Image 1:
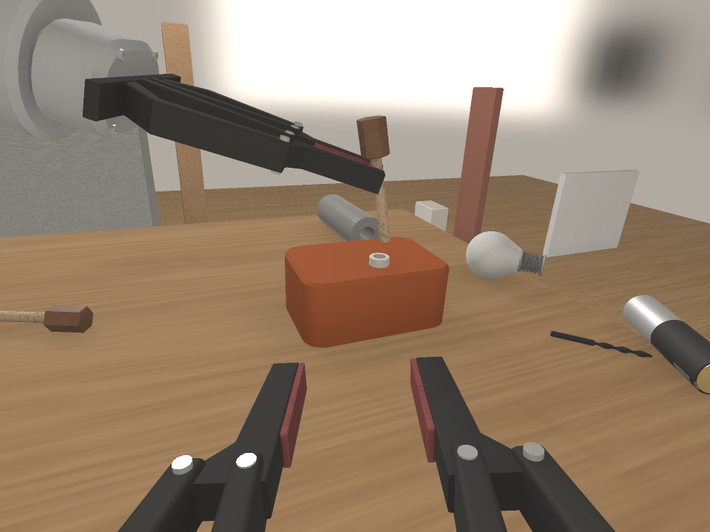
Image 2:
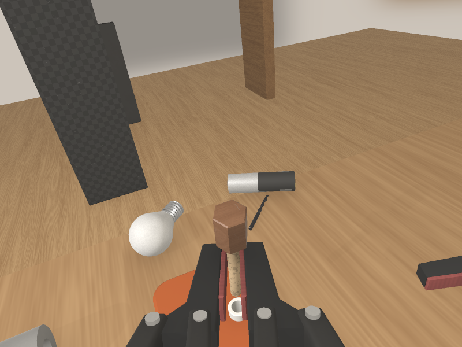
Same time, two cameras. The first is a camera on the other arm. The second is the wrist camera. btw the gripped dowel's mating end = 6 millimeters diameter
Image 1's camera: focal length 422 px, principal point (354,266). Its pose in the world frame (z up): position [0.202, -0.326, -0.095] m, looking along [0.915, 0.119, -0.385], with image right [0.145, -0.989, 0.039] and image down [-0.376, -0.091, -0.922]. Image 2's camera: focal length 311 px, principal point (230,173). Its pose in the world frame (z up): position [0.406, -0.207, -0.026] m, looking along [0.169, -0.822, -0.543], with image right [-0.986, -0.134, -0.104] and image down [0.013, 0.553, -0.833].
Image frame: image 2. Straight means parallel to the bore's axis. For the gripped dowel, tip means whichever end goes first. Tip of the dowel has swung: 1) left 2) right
1
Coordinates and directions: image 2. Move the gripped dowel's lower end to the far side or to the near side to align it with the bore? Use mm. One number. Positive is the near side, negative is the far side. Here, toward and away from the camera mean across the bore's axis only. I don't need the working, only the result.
3
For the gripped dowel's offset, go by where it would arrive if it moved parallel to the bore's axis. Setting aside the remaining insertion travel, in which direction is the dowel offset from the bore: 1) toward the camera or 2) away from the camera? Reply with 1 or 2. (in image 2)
2
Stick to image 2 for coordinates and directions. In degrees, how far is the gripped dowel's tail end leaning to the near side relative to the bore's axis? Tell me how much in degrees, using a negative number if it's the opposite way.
10.4
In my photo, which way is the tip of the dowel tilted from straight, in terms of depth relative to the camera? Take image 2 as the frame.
Away from the camera
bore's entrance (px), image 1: (379,256)
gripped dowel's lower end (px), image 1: (385,241)
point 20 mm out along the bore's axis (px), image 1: (381,223)
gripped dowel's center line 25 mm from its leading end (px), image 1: (380,200)
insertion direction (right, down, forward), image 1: [-0.04, 0.92, 0.39]
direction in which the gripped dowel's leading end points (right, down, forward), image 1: [0.14, 0.89, 0.43]
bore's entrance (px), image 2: (238,306)
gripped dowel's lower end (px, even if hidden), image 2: (236,291)
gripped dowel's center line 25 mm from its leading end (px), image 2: (234,268)
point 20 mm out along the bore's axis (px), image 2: (234,283)
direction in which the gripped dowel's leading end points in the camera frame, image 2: [0.05, 0.73, 0.68]
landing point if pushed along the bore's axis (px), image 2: (237,301)
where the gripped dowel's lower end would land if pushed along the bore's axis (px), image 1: (384,256)
